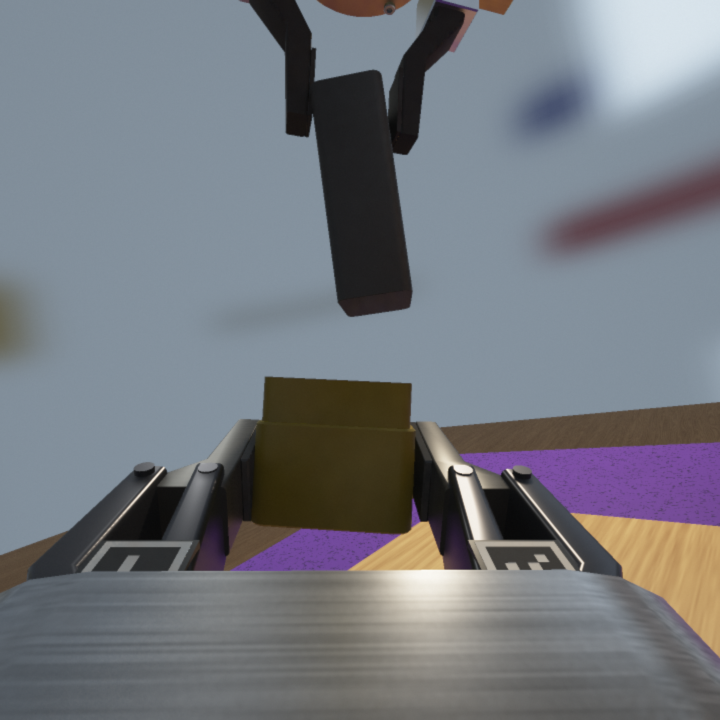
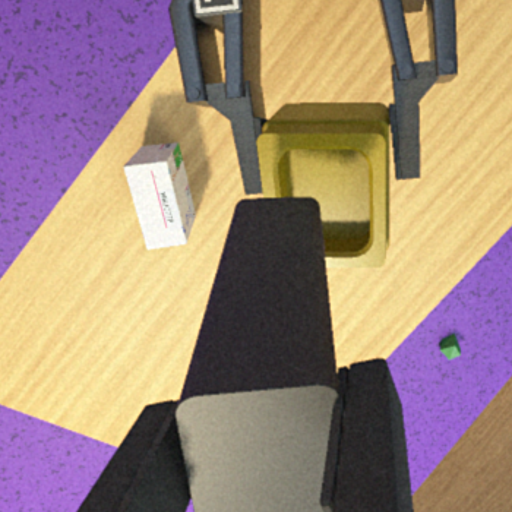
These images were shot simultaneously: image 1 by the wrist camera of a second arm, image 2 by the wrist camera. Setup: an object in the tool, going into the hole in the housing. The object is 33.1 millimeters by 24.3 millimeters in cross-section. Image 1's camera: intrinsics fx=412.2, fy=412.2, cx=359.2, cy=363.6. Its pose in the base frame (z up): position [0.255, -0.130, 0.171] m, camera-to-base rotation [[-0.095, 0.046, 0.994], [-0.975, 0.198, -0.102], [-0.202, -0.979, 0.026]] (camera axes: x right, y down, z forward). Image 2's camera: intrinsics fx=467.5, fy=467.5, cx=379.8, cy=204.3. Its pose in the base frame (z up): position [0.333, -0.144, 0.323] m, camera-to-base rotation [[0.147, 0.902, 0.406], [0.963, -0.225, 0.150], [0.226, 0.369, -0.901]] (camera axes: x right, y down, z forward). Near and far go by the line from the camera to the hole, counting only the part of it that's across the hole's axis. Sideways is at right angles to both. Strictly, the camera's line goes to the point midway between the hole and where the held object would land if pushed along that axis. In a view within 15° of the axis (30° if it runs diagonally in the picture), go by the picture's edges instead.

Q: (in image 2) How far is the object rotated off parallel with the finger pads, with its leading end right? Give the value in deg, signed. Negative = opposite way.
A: -10
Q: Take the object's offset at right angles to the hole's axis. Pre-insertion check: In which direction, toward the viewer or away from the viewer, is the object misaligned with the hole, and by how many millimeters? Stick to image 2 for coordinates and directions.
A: Away from the viewer, 5.4 mm
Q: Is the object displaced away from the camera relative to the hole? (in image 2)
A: Yes
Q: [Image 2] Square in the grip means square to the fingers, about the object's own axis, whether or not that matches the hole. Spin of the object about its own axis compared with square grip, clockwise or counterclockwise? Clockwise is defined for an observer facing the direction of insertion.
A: Clockwise
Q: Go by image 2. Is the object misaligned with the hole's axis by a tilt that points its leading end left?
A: Yes
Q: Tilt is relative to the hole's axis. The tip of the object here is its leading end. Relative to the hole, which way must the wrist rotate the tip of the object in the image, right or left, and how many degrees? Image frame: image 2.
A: Right, 10 degrees
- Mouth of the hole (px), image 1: (344, 380)
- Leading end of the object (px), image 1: (377, 305)
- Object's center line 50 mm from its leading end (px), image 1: (358, 168)
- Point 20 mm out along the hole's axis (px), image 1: (347, 323)
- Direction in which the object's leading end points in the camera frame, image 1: [0.13, 0.99, -0.06]
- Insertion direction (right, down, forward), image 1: [-0.05, 1.00, -0.05]
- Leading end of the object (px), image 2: (280, 247)
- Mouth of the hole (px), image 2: (324, 205)
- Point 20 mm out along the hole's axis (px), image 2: (316, 231)
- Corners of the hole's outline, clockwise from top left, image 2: (274, 150), (368, 150), (370, 254), (285, 254)
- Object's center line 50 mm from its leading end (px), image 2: (272, 367)
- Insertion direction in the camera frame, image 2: [0.02, -0.41, 0.91]
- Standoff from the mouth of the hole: 27.1 mm
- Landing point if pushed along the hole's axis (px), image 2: (296, 209)
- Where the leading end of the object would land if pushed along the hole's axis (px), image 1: (373, 382)
